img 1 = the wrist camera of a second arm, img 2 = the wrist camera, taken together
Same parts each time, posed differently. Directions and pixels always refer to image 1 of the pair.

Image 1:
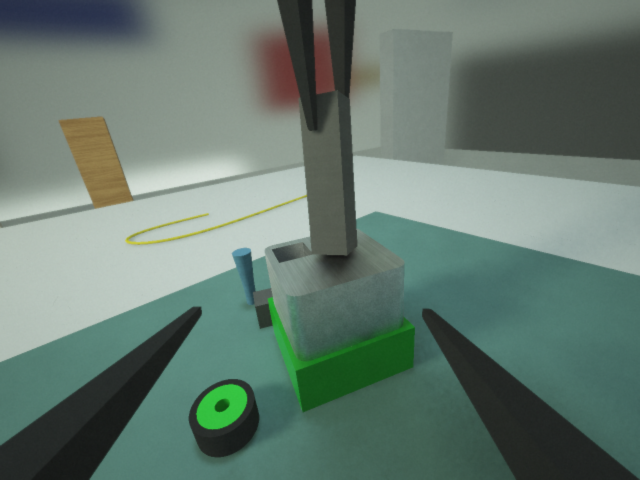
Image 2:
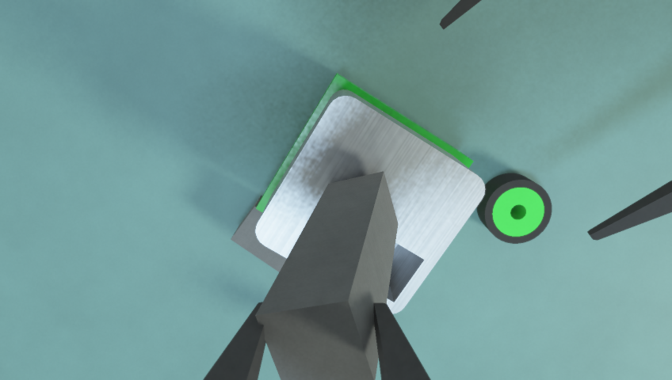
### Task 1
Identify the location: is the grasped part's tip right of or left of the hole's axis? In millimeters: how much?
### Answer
Right, 29.6 mm

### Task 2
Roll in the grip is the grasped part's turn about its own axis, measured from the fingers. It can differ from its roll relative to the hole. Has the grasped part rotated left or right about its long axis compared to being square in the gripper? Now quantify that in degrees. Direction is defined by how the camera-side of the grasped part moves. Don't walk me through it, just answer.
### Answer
Right, 17°

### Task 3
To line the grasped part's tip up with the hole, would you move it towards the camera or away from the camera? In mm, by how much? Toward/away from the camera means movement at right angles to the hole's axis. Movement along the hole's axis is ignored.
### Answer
Away, 12.1 mm

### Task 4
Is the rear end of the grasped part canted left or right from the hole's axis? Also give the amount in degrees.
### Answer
Right, 2°

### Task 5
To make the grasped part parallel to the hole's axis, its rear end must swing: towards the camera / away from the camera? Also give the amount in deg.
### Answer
Towards, 12°
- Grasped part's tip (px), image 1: [335, 250]

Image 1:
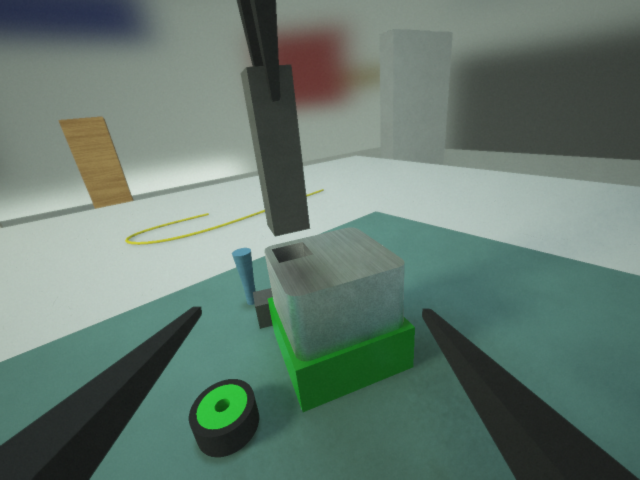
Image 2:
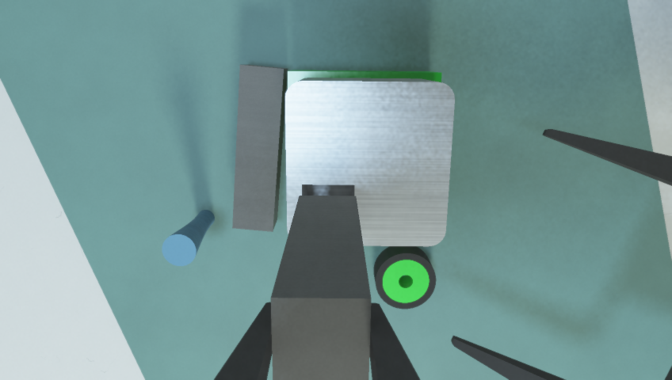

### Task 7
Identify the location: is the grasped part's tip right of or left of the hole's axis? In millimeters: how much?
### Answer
0.0 mm

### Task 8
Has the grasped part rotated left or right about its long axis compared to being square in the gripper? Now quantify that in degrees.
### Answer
0°

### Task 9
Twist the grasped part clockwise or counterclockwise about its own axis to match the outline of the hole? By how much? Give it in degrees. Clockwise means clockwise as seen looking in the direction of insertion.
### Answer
0°

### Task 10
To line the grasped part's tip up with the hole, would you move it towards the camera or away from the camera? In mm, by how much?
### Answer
0.0 mm

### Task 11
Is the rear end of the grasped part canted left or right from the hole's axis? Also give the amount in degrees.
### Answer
0°

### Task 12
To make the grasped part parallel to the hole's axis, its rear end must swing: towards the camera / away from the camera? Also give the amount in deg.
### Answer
0°
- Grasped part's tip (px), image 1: [288, 227]

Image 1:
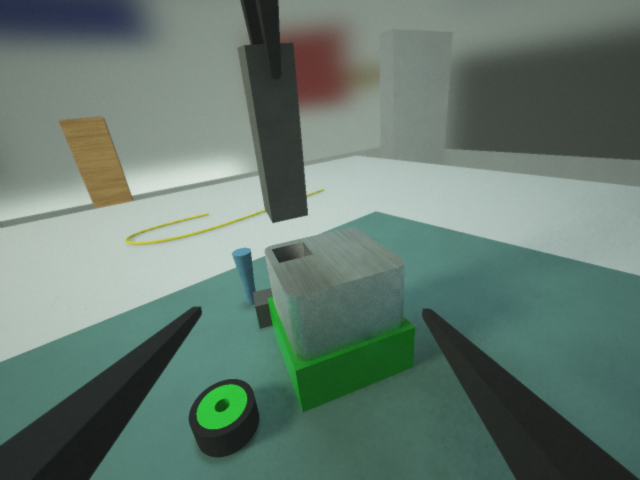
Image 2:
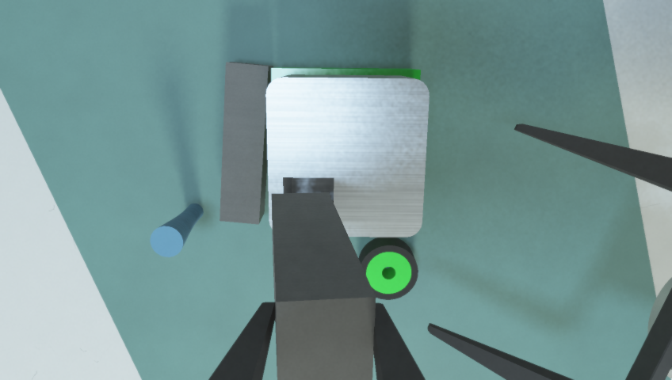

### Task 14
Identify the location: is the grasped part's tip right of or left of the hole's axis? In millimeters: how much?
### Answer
Left, 0.1 mm

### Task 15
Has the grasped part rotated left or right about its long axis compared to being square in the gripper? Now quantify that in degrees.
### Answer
0°

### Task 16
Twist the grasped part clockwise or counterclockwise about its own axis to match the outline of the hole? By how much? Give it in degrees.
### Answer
0°

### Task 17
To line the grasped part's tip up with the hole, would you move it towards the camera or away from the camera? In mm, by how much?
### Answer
Towards, 1.9 mm

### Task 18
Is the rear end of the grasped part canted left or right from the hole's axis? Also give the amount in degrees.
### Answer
Right, 1°

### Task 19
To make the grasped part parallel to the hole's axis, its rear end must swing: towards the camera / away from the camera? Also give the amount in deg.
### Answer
Away, 8°
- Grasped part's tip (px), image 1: [285, 212]

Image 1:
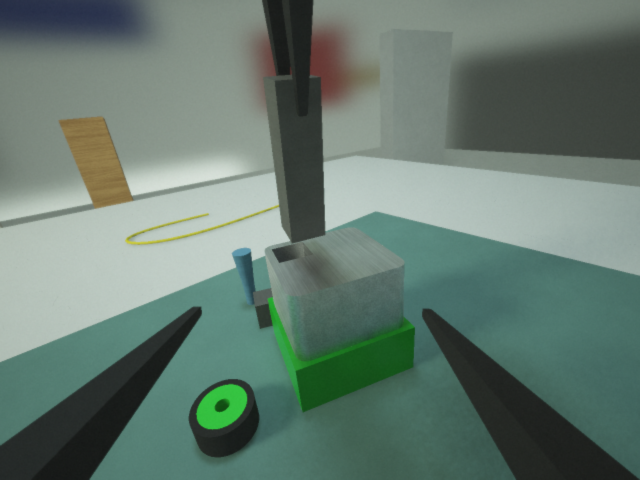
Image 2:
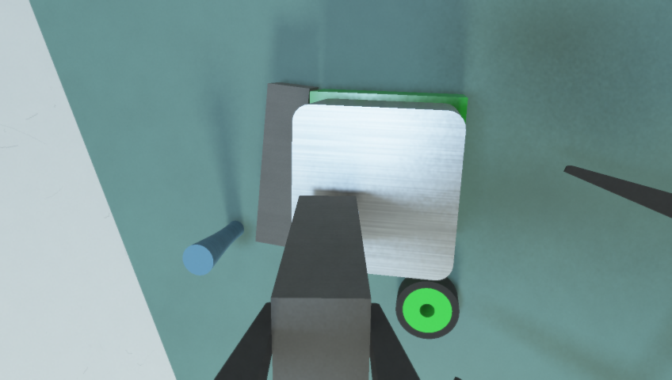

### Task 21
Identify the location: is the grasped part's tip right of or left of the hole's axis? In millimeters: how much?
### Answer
Right, 9.7 mm

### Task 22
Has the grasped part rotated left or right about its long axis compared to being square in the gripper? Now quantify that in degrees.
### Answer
0°

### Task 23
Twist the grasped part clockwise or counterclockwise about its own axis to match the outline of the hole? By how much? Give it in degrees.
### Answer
Clockwise, 1°

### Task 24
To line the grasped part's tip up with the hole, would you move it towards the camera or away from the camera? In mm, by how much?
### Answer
Towards, 1.9 mm

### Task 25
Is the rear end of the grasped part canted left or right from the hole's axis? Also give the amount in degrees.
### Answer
Right, 2°

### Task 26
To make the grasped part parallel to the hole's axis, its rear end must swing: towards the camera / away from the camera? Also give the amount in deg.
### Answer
Away, 10°
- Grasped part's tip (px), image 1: [303, 230]

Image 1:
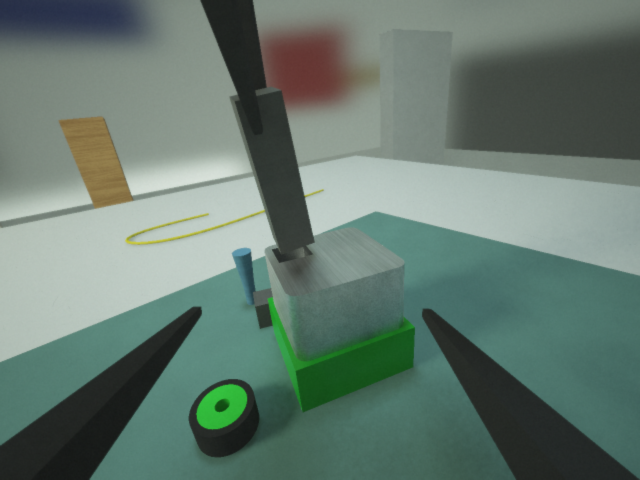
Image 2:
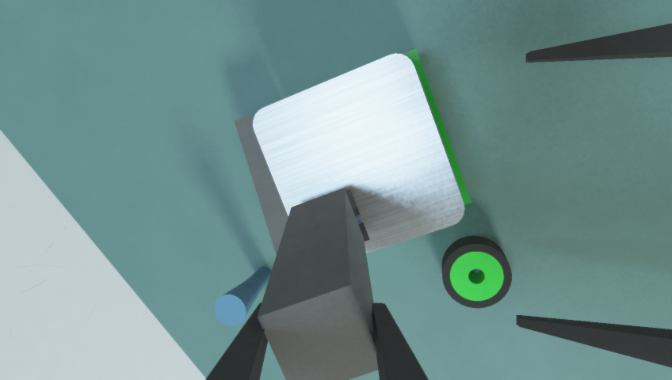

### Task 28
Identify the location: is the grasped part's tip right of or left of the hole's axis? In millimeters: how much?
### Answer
Right, 2.2 mm

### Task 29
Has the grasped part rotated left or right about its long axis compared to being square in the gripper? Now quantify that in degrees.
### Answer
Right, 21°

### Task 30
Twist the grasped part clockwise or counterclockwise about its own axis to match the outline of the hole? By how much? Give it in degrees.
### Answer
Counterclockwise, 1°

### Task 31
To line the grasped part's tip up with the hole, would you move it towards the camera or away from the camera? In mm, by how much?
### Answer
Towards, 1.1 mm

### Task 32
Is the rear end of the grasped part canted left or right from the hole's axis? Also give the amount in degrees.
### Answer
Left, 6°

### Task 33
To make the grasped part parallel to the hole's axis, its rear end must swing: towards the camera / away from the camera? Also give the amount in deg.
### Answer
Away, 10°
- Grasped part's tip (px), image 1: [293, 239]

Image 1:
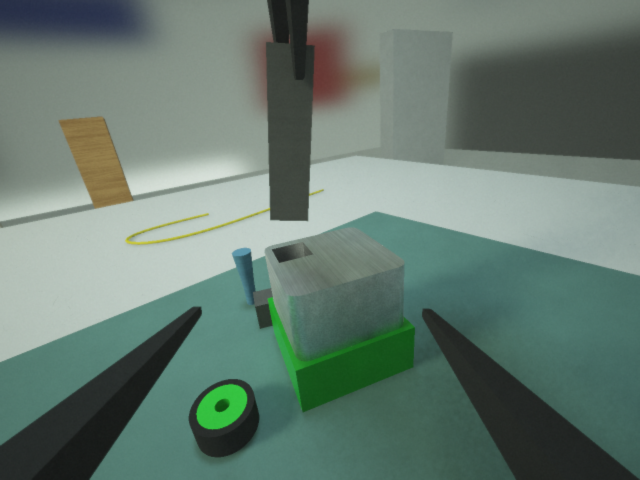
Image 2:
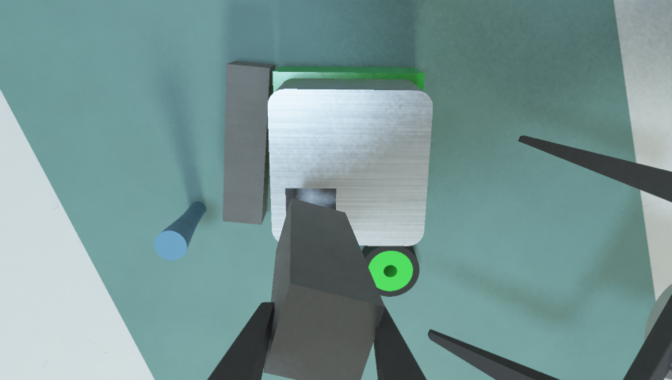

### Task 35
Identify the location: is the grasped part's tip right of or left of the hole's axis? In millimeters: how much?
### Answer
Right, 2.2 mm

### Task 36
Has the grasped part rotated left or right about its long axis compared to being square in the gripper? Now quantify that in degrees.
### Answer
Left, 16°

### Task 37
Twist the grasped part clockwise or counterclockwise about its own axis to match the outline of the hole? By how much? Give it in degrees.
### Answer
Counterclockwise, 16°

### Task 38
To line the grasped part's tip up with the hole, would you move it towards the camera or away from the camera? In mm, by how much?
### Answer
Away, 0.9 mm

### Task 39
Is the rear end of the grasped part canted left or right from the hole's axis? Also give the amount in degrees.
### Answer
Right, 8°

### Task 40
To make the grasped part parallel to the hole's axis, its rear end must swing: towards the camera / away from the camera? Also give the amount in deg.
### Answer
Away, 3°
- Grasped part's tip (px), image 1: [289, 214]
